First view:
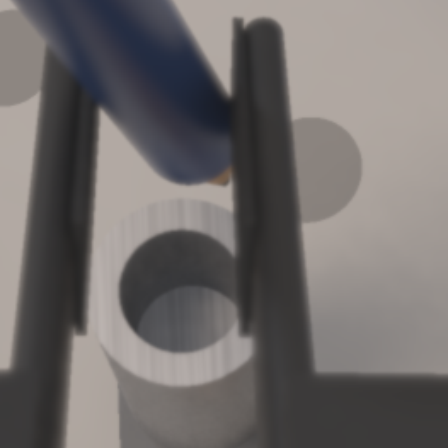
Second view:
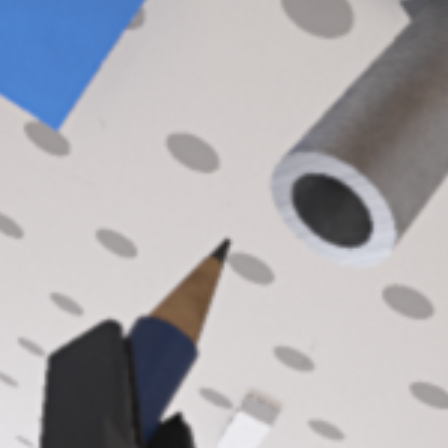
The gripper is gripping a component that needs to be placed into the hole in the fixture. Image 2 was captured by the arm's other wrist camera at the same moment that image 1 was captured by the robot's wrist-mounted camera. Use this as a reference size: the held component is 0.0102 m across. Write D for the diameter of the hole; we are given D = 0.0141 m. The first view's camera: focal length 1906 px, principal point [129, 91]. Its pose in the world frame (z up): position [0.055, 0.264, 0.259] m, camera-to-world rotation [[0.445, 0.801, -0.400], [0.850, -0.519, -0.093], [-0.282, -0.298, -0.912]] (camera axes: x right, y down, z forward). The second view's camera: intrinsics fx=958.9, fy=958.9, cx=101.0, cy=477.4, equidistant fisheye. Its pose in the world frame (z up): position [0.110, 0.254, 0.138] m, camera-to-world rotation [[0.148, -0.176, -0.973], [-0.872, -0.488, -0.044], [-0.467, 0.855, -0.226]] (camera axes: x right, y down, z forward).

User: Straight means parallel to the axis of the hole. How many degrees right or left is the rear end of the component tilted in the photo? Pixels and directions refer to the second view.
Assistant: 8.2° right.

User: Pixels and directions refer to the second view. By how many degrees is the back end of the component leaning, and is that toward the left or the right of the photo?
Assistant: 8.2°, toward the right.

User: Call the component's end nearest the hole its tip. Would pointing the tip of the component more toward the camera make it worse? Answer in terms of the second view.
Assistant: Yes

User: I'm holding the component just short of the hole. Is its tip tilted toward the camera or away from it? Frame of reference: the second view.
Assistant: Toward the camera.

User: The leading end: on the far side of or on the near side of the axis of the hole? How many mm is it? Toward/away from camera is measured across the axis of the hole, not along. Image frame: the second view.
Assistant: 6 mm to the far side

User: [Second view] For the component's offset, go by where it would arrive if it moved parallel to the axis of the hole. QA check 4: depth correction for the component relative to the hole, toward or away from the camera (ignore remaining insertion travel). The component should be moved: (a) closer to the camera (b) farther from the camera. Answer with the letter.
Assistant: a

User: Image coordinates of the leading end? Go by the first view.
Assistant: [224, 181]

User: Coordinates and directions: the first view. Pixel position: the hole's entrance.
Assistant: [181, 290]

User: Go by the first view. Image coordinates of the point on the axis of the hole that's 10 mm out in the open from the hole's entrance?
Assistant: [176, 270]

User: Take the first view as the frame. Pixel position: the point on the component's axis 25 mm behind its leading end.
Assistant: [179, 117]

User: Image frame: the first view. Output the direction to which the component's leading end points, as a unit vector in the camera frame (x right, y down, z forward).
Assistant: [0.22, 0.29, 0.93]

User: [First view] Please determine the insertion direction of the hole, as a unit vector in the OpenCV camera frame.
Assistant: [0.07, 0.32, 0.95]

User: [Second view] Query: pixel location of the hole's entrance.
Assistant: [331, 211]

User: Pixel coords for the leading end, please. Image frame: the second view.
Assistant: [228, 240]

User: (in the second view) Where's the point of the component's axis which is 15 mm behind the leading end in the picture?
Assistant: [180, 317]

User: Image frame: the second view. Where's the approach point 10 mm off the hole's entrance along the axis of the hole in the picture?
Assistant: [297, 252]

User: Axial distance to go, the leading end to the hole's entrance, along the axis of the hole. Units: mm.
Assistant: 12 mm

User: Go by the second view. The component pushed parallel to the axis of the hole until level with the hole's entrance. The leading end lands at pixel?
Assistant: [272, 192]

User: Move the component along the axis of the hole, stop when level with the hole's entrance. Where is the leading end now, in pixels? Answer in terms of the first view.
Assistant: [227, 211]
